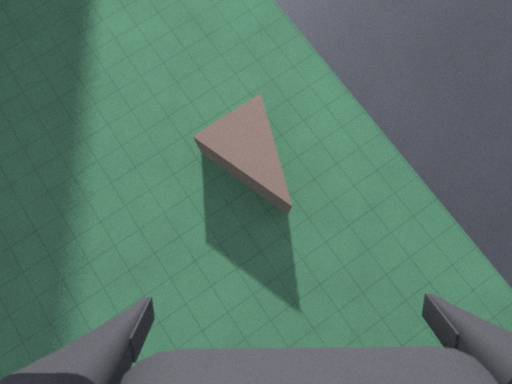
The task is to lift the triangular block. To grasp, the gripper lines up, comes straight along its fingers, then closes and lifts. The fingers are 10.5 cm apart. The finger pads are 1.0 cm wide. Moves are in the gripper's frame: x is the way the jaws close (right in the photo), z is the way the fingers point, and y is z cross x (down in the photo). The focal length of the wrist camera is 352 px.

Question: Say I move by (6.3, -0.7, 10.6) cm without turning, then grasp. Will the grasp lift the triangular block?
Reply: No.
